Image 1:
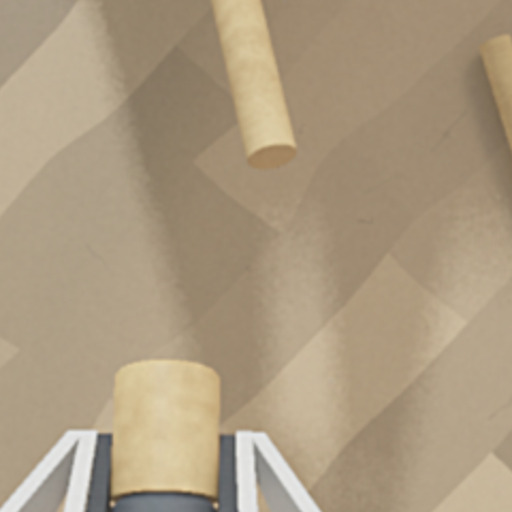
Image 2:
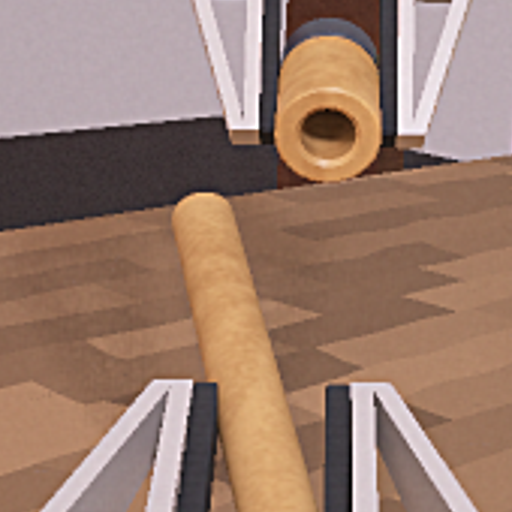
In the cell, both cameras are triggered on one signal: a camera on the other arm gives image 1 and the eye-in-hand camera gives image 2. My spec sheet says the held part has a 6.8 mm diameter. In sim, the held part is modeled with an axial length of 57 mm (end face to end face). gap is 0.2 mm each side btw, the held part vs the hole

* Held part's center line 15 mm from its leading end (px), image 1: (250, 62)

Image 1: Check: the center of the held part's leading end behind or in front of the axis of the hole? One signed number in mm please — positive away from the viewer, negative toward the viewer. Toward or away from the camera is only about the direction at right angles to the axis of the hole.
-4.2
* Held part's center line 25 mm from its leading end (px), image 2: (235, 346)
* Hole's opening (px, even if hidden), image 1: (167, 375)

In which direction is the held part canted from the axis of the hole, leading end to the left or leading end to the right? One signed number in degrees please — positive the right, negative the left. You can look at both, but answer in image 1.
11

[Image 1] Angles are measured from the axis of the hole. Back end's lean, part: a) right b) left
b
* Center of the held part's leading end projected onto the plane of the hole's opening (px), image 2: (220, 102)
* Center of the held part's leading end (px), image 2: (202, 219)
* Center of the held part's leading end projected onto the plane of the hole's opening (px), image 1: (273, 366)
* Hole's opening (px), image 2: (327, 137)
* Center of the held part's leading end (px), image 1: (272, 156)
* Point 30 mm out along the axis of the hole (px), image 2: (325, 257)

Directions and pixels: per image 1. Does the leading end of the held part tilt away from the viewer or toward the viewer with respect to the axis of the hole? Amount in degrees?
1° toward
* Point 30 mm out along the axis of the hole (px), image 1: (172, 168)
